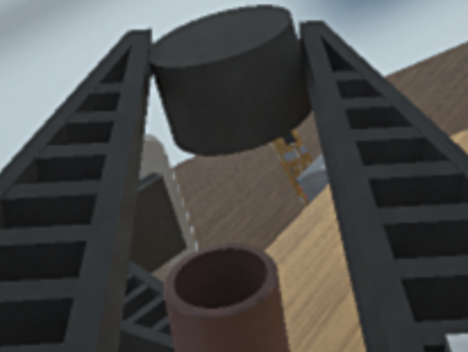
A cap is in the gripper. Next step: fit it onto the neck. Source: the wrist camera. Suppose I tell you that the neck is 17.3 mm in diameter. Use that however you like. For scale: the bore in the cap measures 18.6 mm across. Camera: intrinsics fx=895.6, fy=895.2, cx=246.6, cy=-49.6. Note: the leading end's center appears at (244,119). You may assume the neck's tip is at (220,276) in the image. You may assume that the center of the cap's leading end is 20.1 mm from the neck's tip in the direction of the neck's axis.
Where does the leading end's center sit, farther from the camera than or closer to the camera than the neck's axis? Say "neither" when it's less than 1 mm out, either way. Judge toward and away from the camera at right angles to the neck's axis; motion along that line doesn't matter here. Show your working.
Leading end at (244,119), neck at (220,276)
Gap along the axis ≈ 20.1 mm
Pushed straight on, it lands at (260,232)
Its miss has a component of 36.6 px farther from the camera
Scale that way ≈ 3.85 px/mm
Offset = 36.6 / 3.85 = 9.5 mm
Answer: Farther

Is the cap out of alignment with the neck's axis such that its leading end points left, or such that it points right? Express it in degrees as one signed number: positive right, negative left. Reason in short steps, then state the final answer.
Leading end at (244,119)
10 mm back along its center line: (226,60)
If it were straight, that would be at (235,59)
The difference has a component of 8.4 px left
At about 6.62 px/mm, that's 8.4 / 6.62 = 1.3 mm
Its tail end leans asin(1.3 / 10) = 7° that way, so its leading end points right
Answer: 7

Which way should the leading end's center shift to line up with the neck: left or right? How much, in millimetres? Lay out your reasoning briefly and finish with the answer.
Leading end at (244,119), neck at (220,276)
Gap along the axis ≈ 20.1 mm
Pushed straight on, it lands at (260,232)
Its miss has a component of 46.8 px right
Scale that way ≈ 6.48 px/mm
Offset = 46.8 / 6.48 = 7.2 mm
Answer: Left, 7.2 mm

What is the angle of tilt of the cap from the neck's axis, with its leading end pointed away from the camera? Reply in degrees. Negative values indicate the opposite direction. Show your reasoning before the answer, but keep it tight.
Leading end at (244,119)
10 mm back along its center line: (226,60)
If it were straight, that would be at (235,59)
The difference has a component of 1.3 px farther from the camera
At about 2.57 px/mm, that's 1.3 / 2.57 = 0.5 mm
Its tail end leans asin(0.5 / 10) = 3° that way, so its leading end points closer to the camera
Answer: -3

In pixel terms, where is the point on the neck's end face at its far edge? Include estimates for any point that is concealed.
(216,243)

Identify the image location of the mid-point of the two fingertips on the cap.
(226,39)

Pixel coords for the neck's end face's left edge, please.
(163,287)

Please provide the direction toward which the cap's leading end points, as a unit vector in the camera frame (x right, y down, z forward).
[0.26, 0.94, 0.23]

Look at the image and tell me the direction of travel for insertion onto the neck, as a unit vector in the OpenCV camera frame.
[0.13, 0.95, 0.27]

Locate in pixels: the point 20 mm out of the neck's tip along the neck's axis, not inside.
(200,157)

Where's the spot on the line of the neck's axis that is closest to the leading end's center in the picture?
(200,157)
